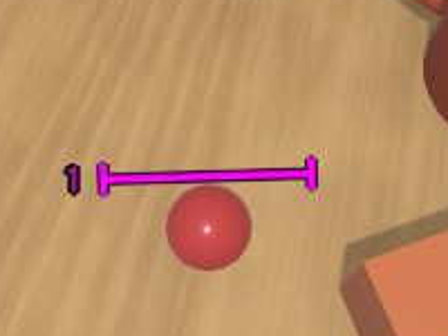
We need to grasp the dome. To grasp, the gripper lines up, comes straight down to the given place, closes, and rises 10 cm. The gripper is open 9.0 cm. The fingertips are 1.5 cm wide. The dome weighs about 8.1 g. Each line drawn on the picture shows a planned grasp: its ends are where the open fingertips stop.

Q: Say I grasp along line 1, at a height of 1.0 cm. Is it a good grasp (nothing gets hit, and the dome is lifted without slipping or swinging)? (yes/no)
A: no
